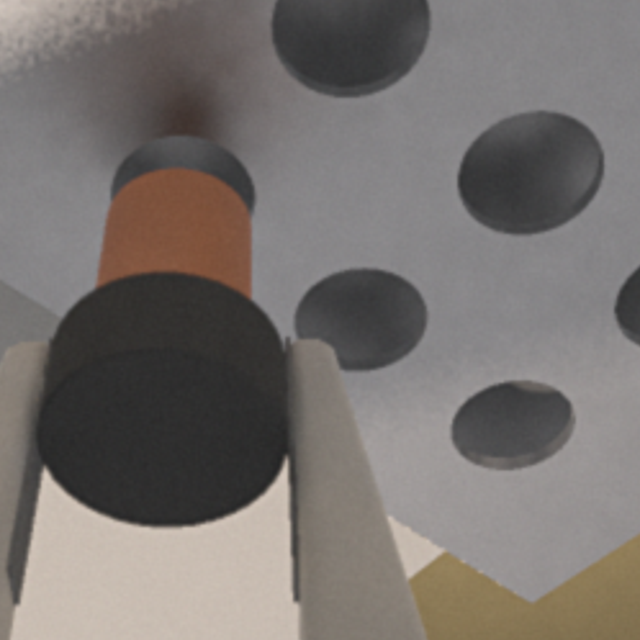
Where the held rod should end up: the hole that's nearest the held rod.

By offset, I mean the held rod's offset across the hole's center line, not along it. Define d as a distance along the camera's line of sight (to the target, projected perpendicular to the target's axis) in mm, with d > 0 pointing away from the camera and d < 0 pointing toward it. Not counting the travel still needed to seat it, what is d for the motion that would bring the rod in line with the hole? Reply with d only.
2.9
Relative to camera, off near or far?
Near
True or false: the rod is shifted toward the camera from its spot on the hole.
True
